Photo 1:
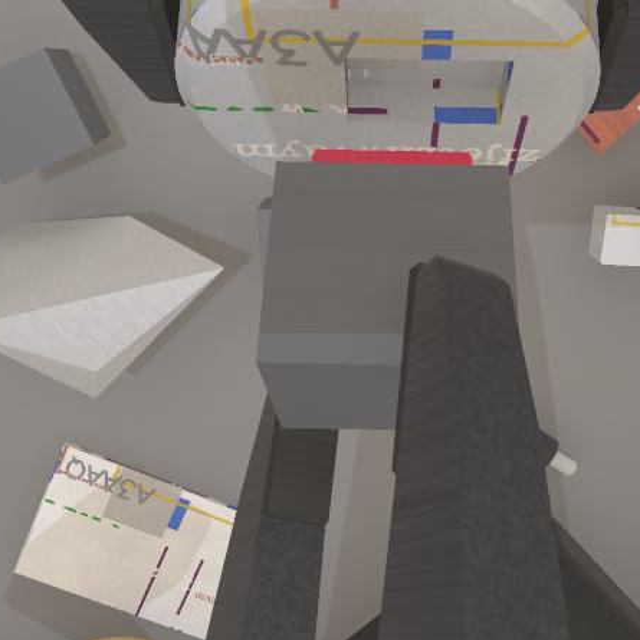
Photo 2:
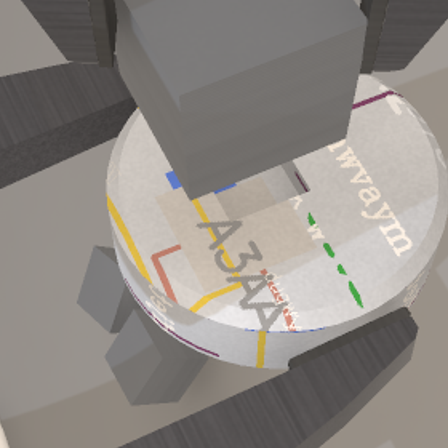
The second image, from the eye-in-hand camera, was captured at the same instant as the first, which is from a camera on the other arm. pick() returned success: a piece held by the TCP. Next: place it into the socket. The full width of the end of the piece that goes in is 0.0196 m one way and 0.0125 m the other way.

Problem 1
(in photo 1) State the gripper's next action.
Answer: Move the piece 4.5 mm right and 4.7 mm away from the camera. Then slide it straight in.

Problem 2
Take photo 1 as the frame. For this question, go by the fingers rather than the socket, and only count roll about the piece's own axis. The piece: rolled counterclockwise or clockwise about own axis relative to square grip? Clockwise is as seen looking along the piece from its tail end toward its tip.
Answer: counterclockwise
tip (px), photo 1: [392, 175]
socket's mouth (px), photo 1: [426, 92]
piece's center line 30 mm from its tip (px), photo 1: [388, 398]
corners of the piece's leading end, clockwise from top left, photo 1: [316, 149], [468, 152], [460, 199], [322, 196]
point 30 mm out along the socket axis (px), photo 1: [426, 294]
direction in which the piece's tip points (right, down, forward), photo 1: [0.02, -0.95, 0.33]
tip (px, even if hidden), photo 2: [230, 129]
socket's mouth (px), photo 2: [242, 158]
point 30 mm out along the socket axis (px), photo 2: [246, 33]
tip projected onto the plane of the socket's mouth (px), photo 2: [230, 187]
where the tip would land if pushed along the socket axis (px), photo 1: [393, 72]

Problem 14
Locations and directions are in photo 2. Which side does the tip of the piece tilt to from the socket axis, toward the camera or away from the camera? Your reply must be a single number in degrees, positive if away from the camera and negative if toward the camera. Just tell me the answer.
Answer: 1
